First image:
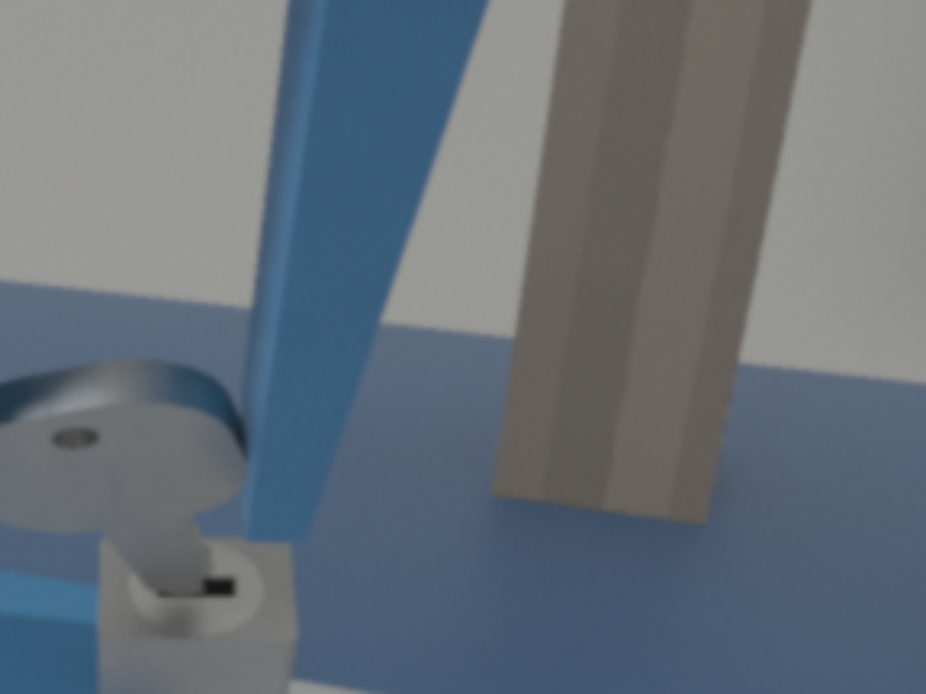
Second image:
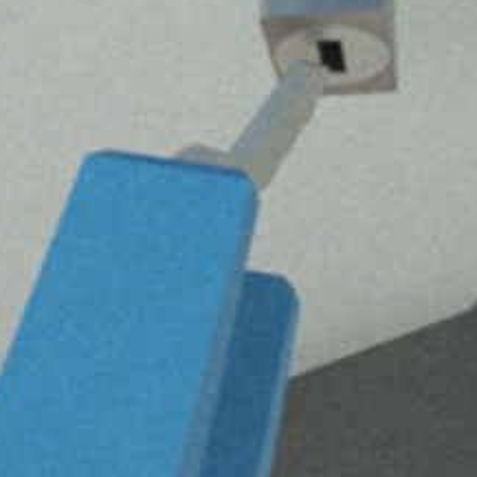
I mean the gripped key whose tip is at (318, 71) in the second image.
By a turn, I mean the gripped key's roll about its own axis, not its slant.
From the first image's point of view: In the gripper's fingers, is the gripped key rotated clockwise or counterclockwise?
Counterclockwise
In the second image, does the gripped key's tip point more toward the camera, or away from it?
Away
